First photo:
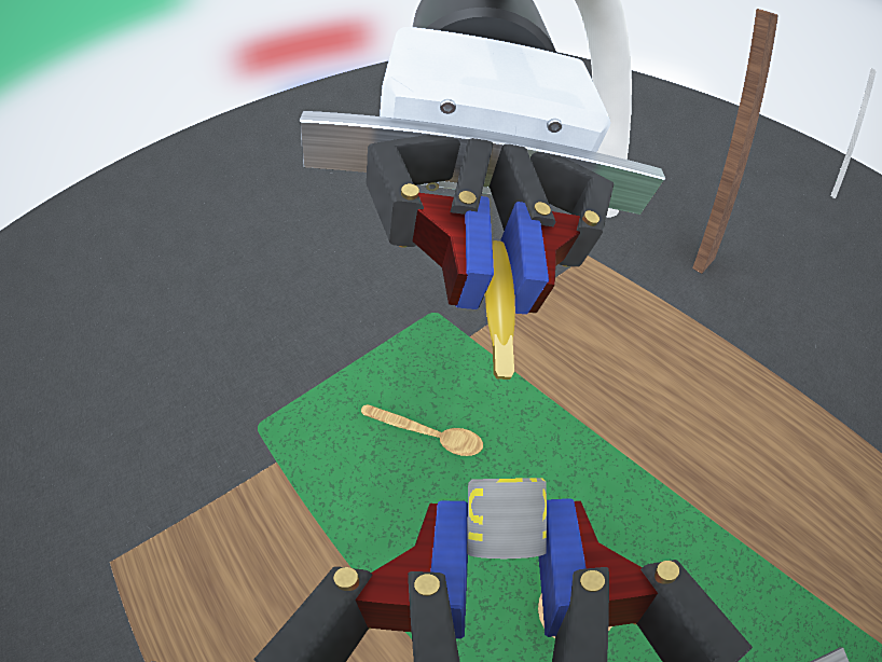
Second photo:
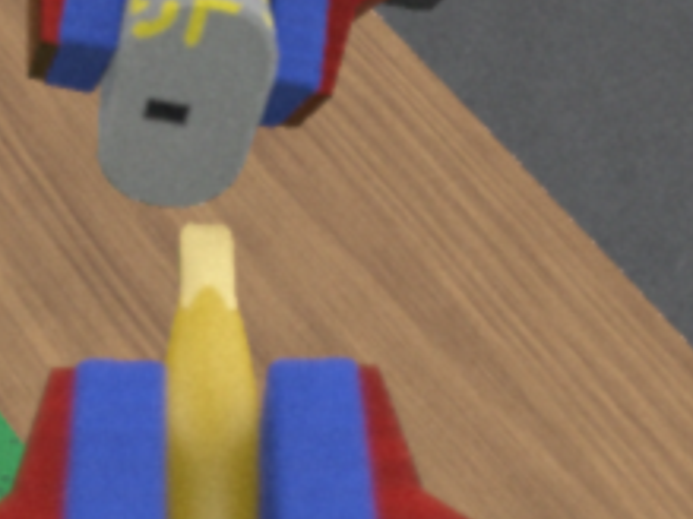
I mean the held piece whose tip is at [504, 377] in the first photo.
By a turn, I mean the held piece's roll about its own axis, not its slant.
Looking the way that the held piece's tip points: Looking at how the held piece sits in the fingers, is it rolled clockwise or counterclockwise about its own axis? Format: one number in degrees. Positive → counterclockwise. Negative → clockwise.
-3
